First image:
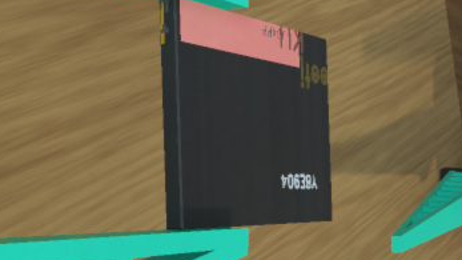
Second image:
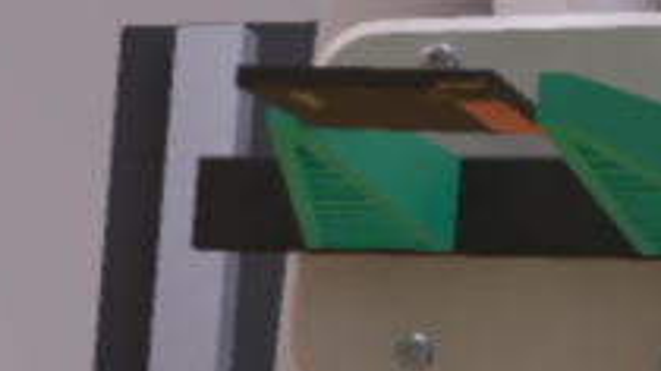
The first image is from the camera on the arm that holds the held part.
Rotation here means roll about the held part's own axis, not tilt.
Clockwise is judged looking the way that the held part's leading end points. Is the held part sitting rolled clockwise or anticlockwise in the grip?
Anticlockwise
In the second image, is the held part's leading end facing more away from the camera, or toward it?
Toward
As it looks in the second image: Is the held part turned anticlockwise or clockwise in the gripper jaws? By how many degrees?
Clockwise, 2.2 deg
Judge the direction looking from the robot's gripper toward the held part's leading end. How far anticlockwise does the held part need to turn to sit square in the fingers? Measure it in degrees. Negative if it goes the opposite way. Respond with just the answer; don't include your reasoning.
-2.2
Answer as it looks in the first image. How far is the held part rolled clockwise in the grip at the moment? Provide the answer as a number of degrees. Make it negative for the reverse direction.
-2.2
